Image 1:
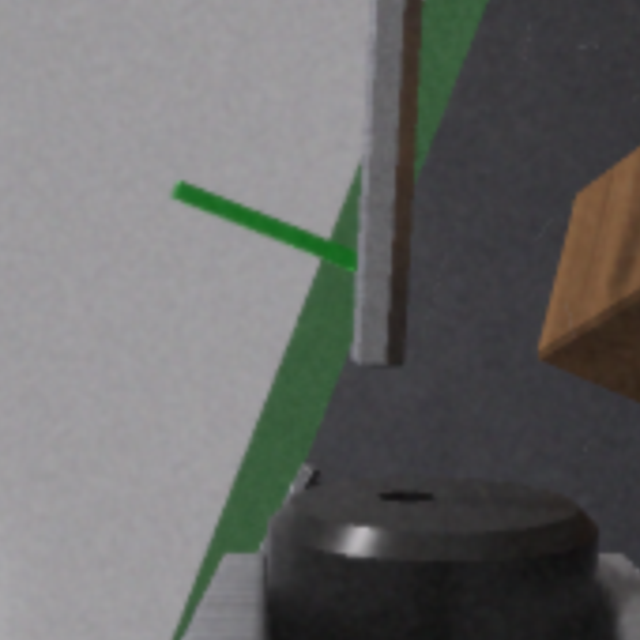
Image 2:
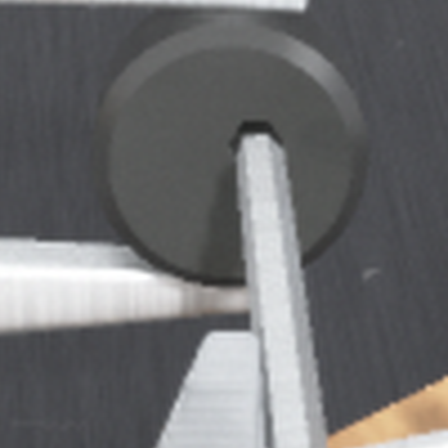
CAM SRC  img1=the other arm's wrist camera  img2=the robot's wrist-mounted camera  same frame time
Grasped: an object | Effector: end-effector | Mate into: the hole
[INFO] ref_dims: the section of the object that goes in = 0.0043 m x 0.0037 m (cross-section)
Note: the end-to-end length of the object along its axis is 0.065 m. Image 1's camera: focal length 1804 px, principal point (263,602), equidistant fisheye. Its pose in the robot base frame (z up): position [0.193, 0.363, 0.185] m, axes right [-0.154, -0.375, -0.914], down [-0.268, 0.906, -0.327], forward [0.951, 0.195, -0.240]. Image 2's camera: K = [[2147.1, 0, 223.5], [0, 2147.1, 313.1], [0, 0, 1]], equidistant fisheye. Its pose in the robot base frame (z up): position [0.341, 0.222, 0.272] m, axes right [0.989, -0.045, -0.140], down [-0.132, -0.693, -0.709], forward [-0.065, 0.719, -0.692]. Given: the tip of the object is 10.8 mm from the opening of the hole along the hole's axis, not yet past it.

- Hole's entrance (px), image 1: (406,496)
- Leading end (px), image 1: (377,364)
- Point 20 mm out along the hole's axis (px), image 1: (409,251)
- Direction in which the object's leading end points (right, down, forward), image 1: [-0.04, 0.97, 0.23]
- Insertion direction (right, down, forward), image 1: [0.00, 0.97, 0.25]
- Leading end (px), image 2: (259,153)
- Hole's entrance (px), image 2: (255,143)
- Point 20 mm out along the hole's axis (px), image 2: (262,213)
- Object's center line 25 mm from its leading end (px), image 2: (272,262)
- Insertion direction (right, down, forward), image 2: [-0.01, -0.37, 0.93]
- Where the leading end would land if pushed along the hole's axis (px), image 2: (256,119)
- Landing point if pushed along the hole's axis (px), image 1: (376,496)
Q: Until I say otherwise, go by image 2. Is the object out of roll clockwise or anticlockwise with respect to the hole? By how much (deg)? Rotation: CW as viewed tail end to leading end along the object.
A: 13 deg anticlockwise
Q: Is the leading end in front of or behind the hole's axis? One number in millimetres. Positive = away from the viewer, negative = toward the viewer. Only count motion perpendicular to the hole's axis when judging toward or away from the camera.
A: -2
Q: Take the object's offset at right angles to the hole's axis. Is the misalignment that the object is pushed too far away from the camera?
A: No
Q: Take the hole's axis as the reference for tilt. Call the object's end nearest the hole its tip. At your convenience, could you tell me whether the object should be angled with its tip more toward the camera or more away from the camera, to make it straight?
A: Away
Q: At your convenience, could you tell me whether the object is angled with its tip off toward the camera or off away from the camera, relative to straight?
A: Toward
